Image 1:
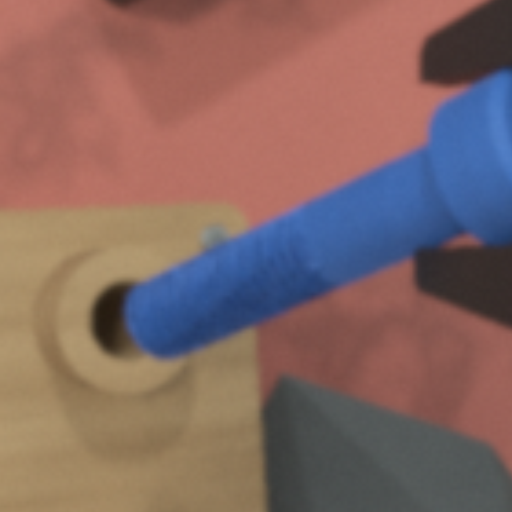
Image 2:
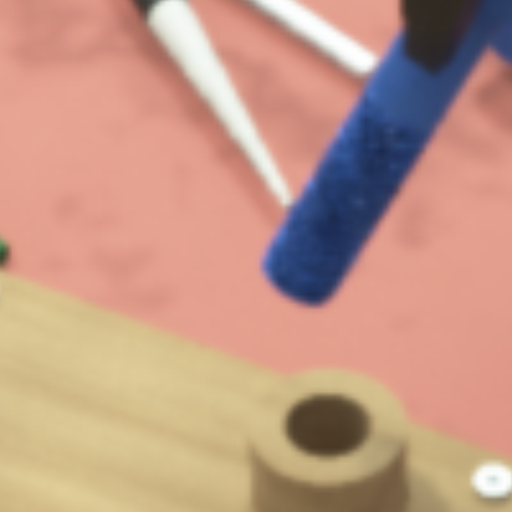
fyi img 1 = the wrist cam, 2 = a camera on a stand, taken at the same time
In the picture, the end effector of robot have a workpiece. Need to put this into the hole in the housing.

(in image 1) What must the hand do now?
Tilt the workpiece's back end 18.6° down in the image and 20.6° closer to the camera, pivoting on its tip. Shift the workpiece 3.9 mm farther from the camera. Then slide it straight in.
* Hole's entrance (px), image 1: [128, 320]
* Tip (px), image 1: [157, 321]
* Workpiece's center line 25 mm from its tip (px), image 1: [308, 252]
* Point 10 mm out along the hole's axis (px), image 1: [154, 321]
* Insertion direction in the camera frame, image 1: [-0.44, 0.00, 0.90]
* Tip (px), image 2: [296, 279]
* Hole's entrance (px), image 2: [327, 425]
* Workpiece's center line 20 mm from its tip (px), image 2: [371, 157]
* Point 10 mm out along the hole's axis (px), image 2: [326, 365]
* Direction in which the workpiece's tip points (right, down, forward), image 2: [-0.41, 0.79, 0.45]
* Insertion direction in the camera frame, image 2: [0.05, 0.83, 0.55]
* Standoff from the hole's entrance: 21.9 mm
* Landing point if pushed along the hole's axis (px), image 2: [301, 412]
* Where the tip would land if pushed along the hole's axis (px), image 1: [100, 319]

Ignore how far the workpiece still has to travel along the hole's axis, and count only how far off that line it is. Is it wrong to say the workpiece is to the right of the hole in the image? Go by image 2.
Yes
